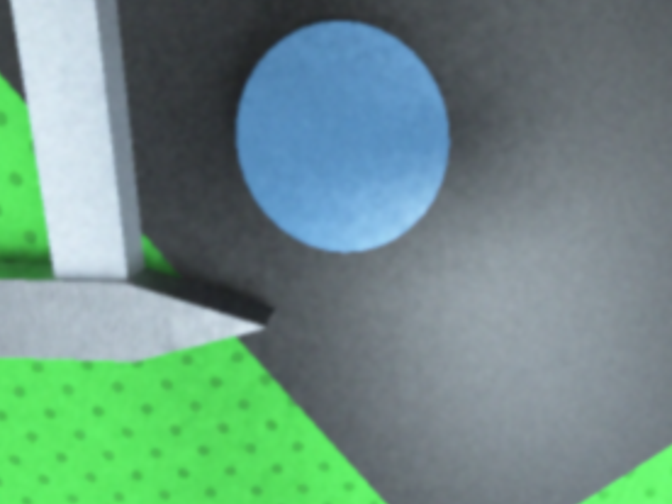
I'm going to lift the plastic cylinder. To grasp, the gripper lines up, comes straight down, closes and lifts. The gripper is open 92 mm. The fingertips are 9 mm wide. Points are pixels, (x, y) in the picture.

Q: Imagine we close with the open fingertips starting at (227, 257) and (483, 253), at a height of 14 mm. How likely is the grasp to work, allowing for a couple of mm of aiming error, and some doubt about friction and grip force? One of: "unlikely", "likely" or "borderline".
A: unlikely
